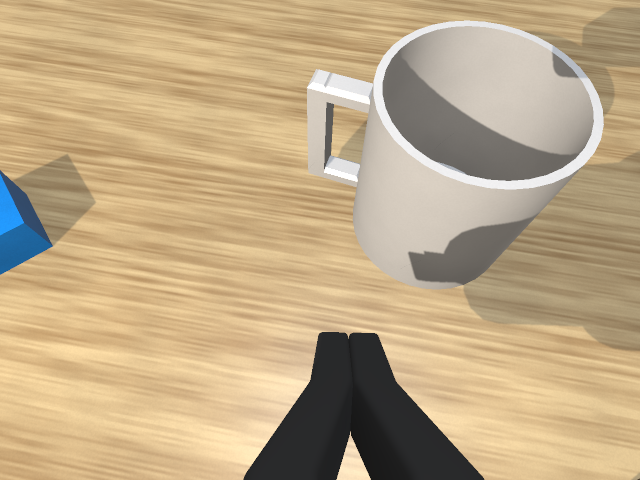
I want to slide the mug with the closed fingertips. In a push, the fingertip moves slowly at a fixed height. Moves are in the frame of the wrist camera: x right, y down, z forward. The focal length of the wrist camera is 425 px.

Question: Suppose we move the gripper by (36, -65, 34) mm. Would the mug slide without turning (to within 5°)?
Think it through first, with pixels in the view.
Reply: The push goes from (347, 360) to (431, 172).
In the view, it goes mostly up.
The center of mass is at (434, 175). Projected to the push's height, it's at (454, 127).
The push's line passes through the center of mass.
Pushing up, through the center of mass, slides it with almost no turn.
Answer: Yes
